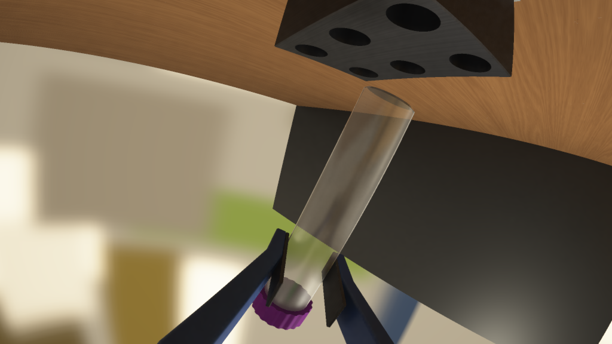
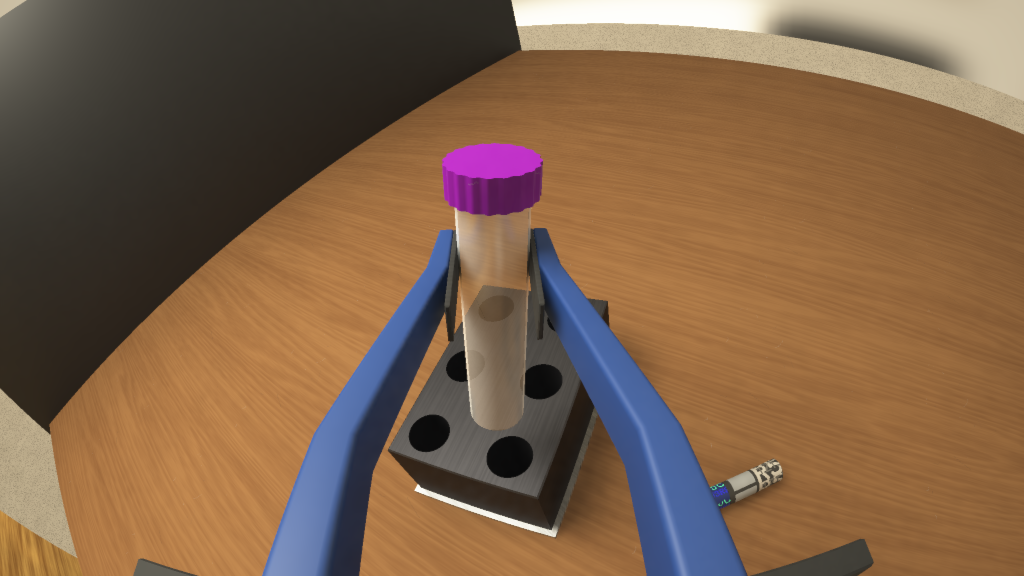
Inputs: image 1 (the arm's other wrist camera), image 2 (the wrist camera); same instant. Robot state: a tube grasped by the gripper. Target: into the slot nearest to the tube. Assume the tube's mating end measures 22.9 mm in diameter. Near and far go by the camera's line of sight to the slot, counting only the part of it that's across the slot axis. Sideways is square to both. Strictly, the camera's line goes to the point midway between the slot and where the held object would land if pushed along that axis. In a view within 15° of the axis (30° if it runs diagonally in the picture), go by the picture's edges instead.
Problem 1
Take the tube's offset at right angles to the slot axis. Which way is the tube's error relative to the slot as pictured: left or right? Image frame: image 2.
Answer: Right
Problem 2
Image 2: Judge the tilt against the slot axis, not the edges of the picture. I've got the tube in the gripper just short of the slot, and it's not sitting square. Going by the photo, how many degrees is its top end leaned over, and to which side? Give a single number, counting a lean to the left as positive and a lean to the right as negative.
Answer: -13°
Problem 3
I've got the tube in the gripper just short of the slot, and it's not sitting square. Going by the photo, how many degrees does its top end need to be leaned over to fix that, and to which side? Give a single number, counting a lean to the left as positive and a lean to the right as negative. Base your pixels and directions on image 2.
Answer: 13°
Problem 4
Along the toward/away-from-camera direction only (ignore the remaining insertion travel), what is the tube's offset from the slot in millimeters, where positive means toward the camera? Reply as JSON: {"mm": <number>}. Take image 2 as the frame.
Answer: {"mm": -3.8}
